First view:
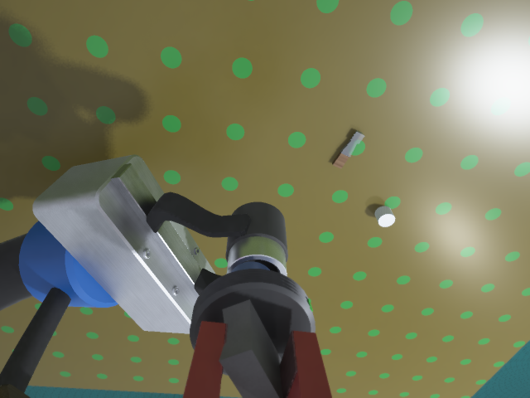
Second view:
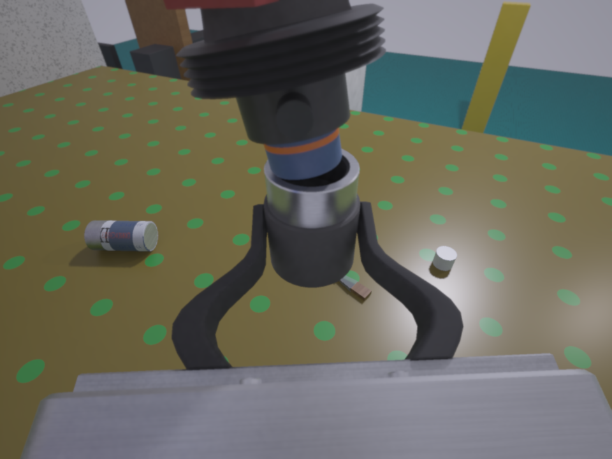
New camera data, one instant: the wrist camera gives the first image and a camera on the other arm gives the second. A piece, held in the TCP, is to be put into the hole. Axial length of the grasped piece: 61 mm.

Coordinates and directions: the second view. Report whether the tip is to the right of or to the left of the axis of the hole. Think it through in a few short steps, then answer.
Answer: Tip at (306, 162), hole at (311, 165)
Gap along the axis ≈ 2.4 mm
Pushed straight in, it lands at (306, 169)
Its miss has a component of 5.0 px to the left
Scale that way ≈ 3.14 px/mm
Offset = 5.0 / 3.14 = 1.6 mm
Answer: Left
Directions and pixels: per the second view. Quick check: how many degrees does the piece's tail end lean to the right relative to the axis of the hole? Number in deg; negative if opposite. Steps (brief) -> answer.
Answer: Tip at (306, 162)
30 mm back along its center line: (284, 56)
If it were straight, that would be at (304, 57)
The difference has a component of 20.9 px to the left
At about 3.93 px/mm, that's 20.9 / 3.93 = 5.3 mm
Its tail end leans asin(5.3 / 30) = 10° that way, so its tip points to the right
Answer: -10
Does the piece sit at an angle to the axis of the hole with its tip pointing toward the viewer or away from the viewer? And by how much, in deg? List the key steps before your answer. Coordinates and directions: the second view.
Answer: If it were straight, the piece would be seen about 60° from end-on
It's seen about 67° from end-on
Its tail end leans 67 - 60 = 7° away from the viewer, so its tip points toward the viewer
Answer: Toward, 7°
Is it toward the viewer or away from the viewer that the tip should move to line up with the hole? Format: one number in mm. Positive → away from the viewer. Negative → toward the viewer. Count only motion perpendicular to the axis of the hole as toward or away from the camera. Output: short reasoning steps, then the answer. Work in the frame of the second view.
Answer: The second view: tip at (306, 162), hole at (311, 165)
The first view: tip at (250, 279), hole at (256, 276)
Let g be the gap along the axis, d the offset away from the second view's camera, and s the offset to the right in the second view
s ≈ -1.6 mm
In the second view it looks 0.7 mm out along the axis: 0.86 g + 0.51 d = 0.7
In the first view it looks -3.0 mm across the axis (right is positive): 0.95 d + 0.31 s = -3.0
Solving: g = 2.4 mm, d = -2.6 mm
Answer: 2.6
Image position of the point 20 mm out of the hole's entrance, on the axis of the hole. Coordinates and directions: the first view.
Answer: (256, 309)
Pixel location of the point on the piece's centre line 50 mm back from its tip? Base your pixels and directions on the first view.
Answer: (254, 362)
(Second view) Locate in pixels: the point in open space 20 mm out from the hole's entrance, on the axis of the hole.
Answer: (311, 102)
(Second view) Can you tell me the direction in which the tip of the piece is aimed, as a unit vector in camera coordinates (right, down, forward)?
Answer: [0.19, 0.80, 0.57]
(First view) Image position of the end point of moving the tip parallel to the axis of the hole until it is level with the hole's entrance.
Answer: (250, 275)
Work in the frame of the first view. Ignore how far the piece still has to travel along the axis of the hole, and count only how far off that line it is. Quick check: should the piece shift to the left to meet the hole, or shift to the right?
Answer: It should shift to the right.
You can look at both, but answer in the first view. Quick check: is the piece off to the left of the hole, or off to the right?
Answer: It's off to the left.
